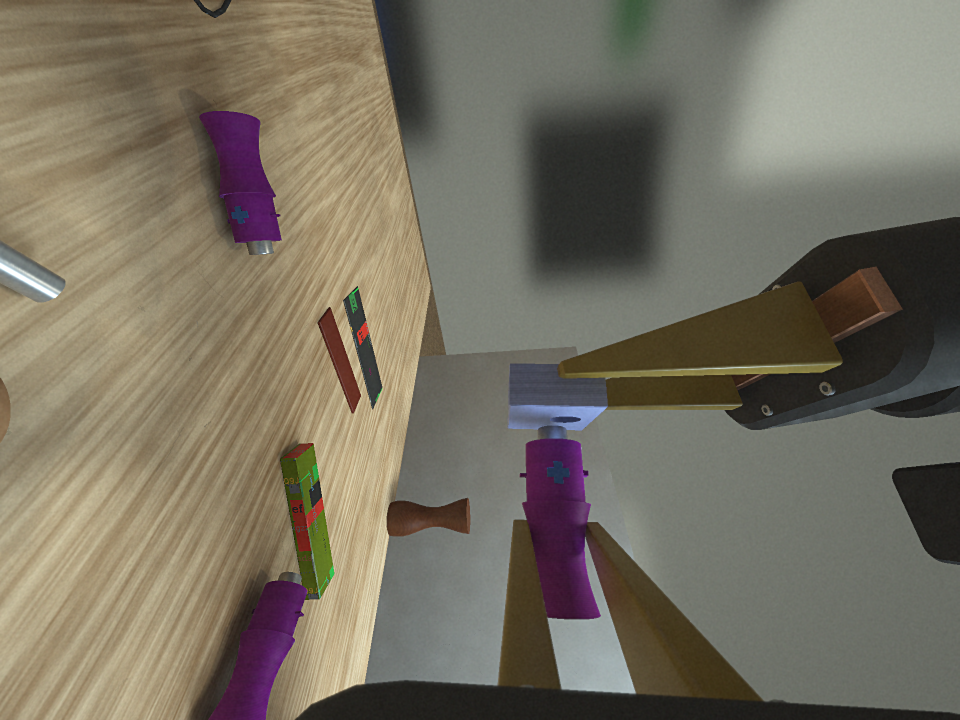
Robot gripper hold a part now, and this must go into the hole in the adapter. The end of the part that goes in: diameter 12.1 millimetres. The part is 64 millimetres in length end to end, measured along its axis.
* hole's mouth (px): (565, 419)
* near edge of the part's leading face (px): (551, 425)
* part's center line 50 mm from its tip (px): (558, 565)
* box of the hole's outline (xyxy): [549, 416, 581, 422]
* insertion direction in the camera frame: [0.03, -0.94, 0.35]
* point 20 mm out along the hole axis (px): (567, 470)
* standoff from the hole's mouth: 3 mm
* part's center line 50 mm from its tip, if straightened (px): (556, 563)
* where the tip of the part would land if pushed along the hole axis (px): (551, 421)
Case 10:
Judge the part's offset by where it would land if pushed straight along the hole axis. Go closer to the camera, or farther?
Closer.
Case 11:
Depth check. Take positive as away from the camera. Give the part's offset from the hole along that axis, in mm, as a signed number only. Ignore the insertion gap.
+4
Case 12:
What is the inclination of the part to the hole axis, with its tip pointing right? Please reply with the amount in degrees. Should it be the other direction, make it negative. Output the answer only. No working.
-1
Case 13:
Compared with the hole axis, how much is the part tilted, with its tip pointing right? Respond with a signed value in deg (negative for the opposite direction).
-1
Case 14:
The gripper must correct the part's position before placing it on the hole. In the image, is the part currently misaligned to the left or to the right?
To the left
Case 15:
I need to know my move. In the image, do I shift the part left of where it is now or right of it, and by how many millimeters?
Right of it, 6 mm
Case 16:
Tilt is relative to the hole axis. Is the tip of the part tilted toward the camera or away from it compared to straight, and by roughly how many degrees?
Away from the camera, 5°
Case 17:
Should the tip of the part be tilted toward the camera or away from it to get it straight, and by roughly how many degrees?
Toward the camera, 5°
